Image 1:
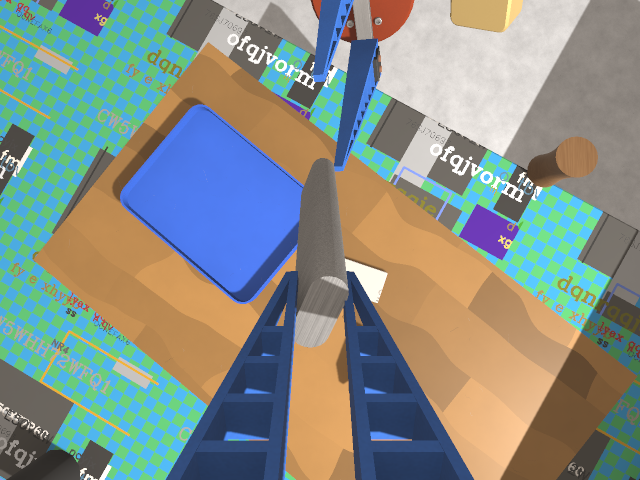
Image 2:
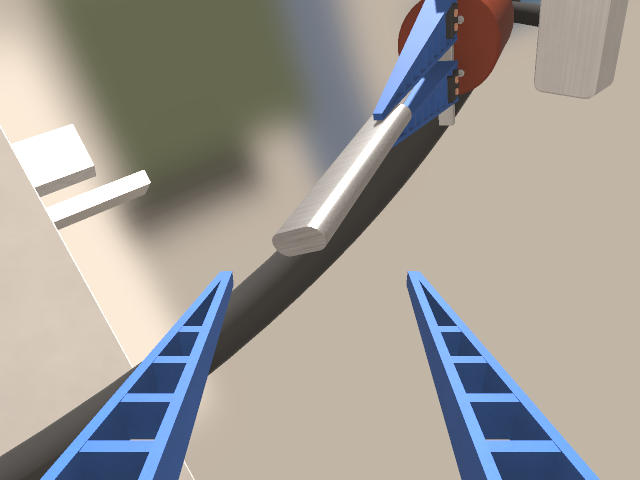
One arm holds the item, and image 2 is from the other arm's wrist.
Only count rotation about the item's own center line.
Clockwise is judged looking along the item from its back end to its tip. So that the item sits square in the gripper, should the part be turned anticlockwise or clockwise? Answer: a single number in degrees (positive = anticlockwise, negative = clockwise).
+21

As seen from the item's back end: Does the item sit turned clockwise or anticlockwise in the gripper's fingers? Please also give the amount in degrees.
21 degrees clockwise

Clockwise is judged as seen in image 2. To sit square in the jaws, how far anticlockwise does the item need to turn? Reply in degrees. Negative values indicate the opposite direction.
-21

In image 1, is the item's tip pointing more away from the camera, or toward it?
Away
